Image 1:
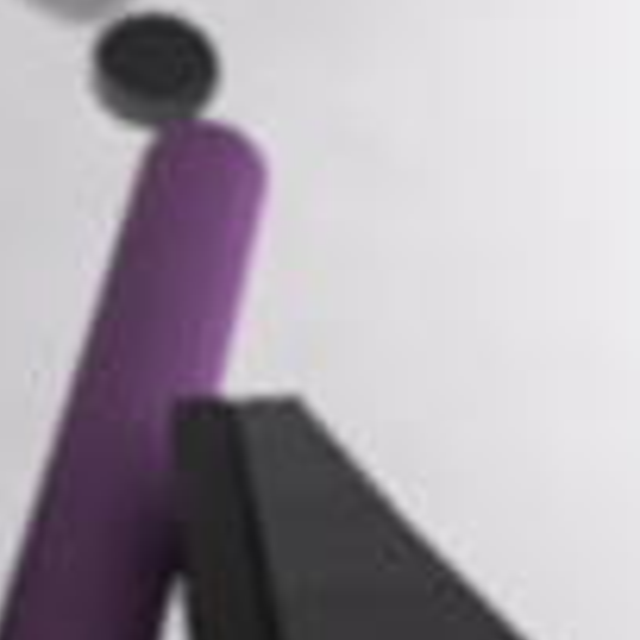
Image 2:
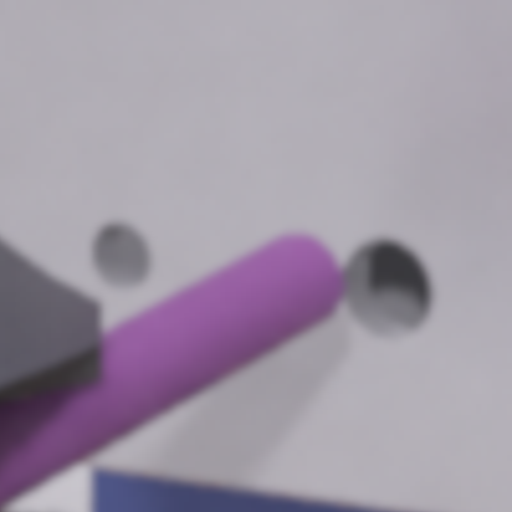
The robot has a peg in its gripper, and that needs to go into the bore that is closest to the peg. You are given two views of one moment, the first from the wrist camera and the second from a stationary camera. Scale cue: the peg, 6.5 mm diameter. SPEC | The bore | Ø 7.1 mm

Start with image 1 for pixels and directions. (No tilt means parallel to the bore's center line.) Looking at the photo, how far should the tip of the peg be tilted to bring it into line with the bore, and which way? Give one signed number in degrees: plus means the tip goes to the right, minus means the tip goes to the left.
-5°

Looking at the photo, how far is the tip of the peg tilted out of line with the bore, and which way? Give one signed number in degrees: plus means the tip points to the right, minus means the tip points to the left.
5°

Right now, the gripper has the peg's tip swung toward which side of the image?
Right

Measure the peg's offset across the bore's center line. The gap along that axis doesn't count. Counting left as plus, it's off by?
-3.1 mm

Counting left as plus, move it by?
3.1 mm

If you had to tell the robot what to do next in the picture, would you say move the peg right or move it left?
I'd say move it left.
